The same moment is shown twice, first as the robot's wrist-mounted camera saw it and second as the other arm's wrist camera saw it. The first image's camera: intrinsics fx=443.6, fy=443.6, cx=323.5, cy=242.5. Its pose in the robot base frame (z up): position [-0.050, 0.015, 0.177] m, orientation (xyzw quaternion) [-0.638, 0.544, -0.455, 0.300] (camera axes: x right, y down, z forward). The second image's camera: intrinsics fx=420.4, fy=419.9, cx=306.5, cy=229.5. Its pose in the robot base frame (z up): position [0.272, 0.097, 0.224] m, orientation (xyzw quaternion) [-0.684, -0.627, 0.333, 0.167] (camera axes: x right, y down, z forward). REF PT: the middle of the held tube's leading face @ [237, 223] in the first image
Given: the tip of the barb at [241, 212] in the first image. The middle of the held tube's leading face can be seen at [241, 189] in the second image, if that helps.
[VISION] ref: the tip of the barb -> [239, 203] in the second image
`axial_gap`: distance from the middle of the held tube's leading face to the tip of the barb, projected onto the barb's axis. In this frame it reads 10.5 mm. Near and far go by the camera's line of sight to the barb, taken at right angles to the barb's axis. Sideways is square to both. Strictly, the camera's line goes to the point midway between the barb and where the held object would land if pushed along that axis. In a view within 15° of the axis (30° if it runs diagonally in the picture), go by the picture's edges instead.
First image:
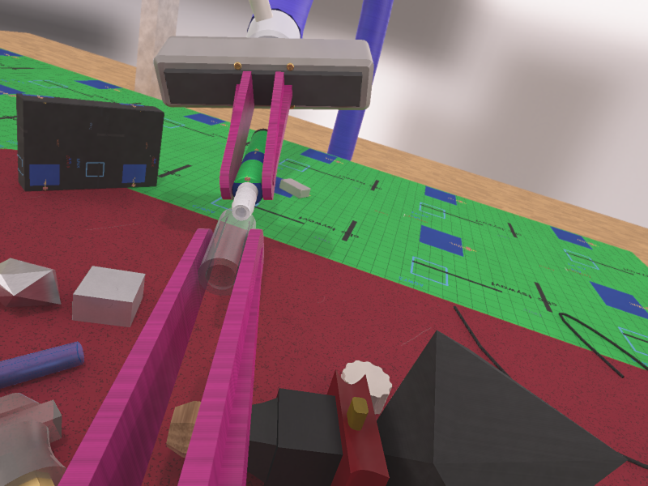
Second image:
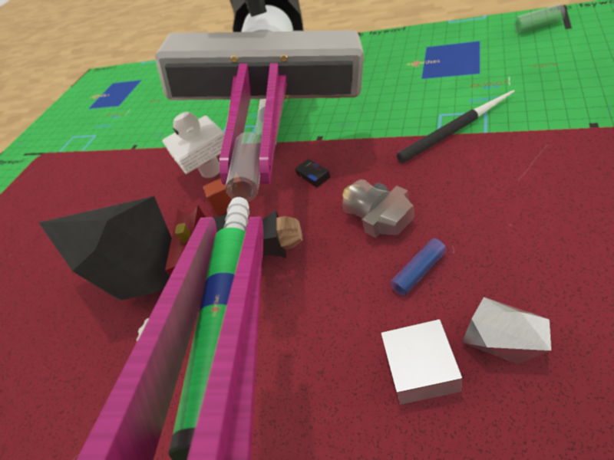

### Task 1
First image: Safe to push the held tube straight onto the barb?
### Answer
Yes. It's lined up and straight, so guide it straight on.
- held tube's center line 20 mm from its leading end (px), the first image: [230, 247]
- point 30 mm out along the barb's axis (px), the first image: [230, 246]
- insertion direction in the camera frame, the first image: [-0.02, -0.50, 0.87]
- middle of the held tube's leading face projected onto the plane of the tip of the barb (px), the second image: [239, 203]
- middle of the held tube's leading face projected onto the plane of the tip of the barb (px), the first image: [241, 212]
